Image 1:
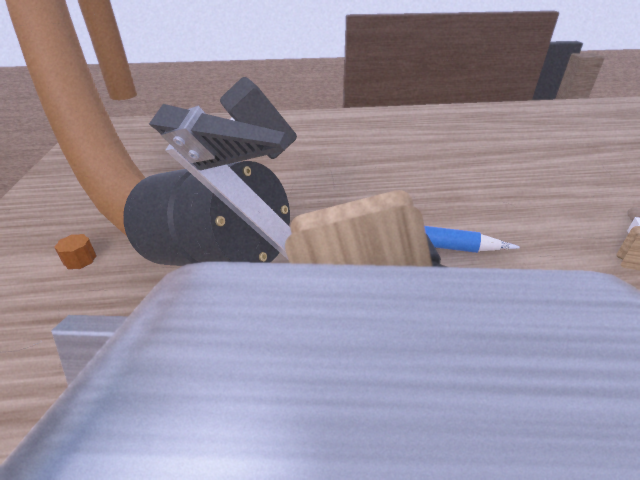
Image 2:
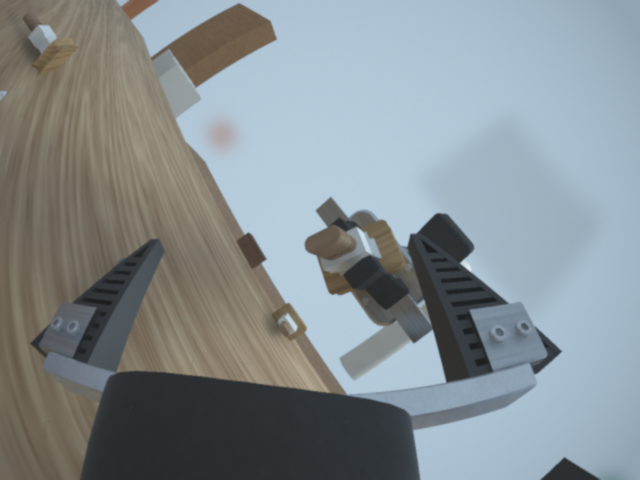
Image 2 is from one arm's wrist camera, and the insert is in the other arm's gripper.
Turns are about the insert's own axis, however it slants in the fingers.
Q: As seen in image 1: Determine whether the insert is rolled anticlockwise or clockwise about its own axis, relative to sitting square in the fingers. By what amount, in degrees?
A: anticlockwise, 16 degrees
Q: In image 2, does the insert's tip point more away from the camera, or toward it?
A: toward
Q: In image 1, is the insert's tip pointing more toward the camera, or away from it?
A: away
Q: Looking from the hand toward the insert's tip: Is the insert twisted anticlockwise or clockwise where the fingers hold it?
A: anticlockwise
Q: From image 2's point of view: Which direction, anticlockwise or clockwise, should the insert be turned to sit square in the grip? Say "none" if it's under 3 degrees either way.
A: anticlockwise
